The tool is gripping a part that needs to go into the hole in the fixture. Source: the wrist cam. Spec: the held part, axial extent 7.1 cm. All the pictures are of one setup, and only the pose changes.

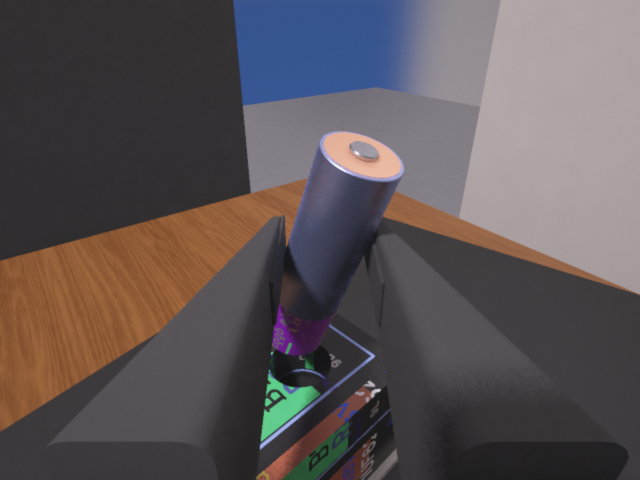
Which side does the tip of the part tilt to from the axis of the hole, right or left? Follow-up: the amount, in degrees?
15 degrees left

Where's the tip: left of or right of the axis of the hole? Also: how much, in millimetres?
2.0 mm left
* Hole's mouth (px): (300, 362)

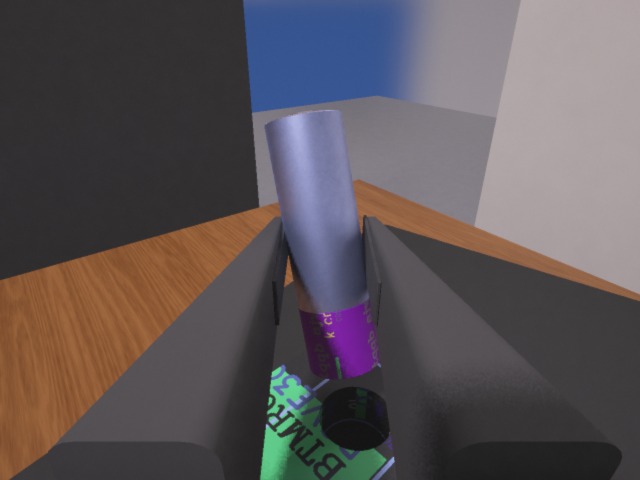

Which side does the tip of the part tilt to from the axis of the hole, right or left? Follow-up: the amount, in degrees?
12 degrees right

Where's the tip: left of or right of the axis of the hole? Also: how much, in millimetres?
4.0 mm left
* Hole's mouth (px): (355, 416)

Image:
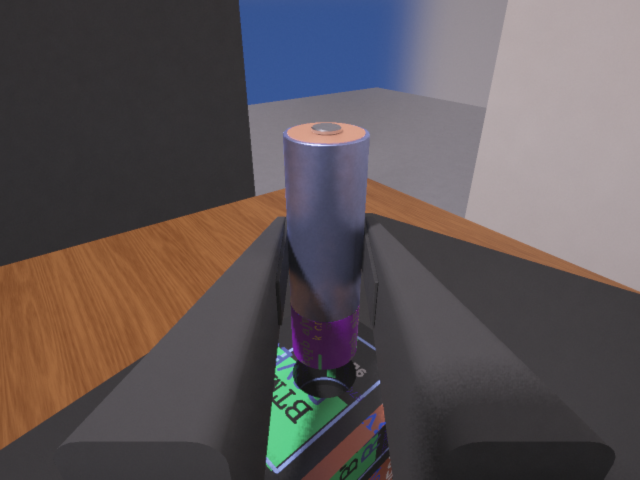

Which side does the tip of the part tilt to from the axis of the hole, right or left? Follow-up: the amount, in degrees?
0 degrees

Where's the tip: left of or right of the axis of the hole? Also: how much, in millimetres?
0.0 mm
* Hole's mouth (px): (324, 371)

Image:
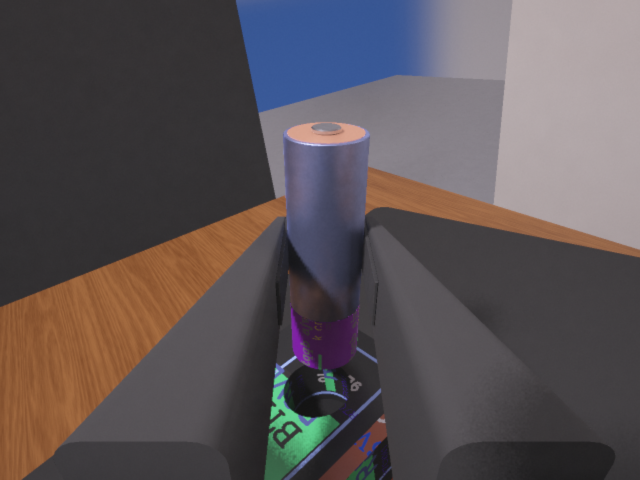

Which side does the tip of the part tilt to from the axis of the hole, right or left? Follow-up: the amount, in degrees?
7 degrees left

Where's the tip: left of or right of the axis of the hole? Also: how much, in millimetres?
4.9 mm right
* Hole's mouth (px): (317, 387)

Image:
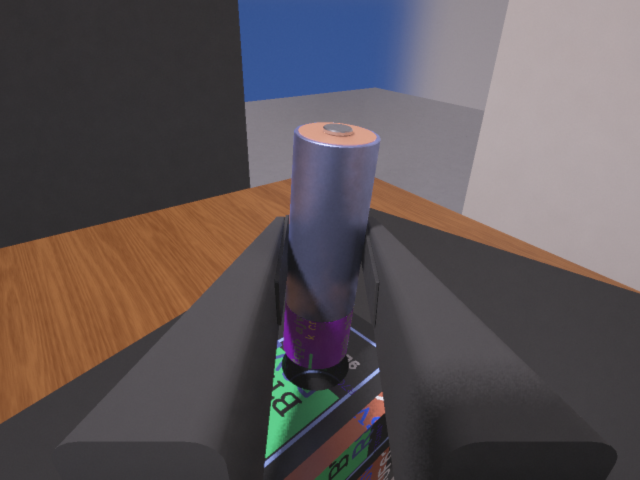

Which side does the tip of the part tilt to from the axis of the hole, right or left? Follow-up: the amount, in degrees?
3 degrees left

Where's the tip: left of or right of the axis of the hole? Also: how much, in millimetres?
0.2 mm left
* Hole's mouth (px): (315, 363)

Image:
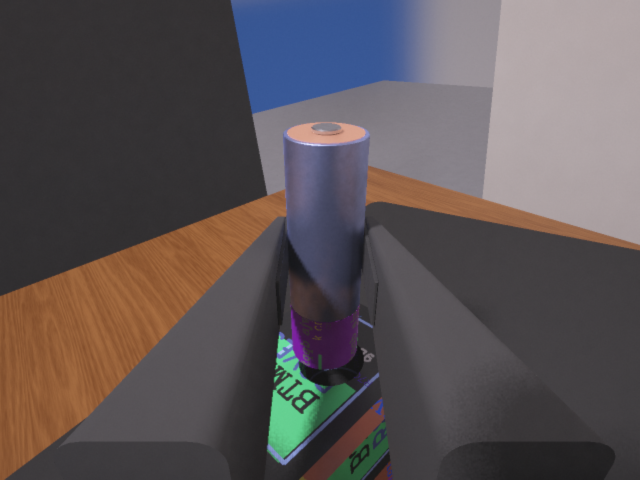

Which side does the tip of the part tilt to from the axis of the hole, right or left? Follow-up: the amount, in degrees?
6 degrees left

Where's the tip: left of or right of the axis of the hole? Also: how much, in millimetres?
1.5 mm left
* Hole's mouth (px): (331, 359)

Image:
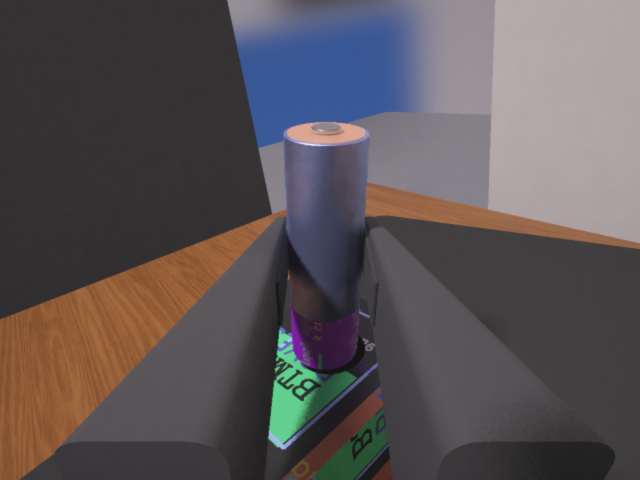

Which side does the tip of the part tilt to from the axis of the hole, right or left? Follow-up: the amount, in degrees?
8 degrees left

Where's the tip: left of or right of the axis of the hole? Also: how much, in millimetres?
2.2 mm left
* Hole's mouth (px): (332, 350)

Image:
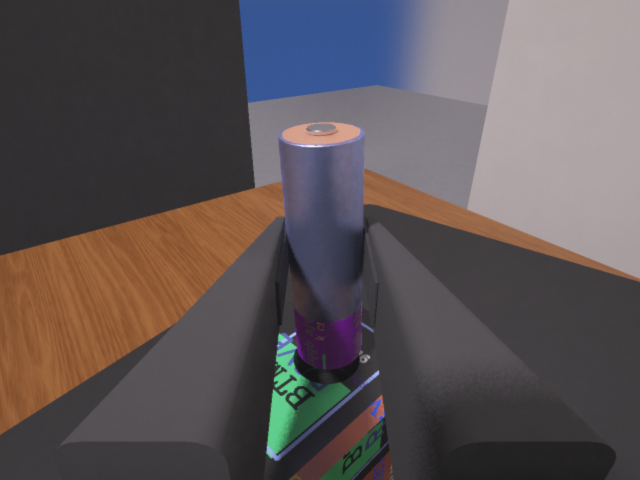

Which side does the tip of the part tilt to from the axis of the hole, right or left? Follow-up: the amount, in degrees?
2 degrees right

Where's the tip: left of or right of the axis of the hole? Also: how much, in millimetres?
0.8 mm right
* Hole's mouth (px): (326, 357)
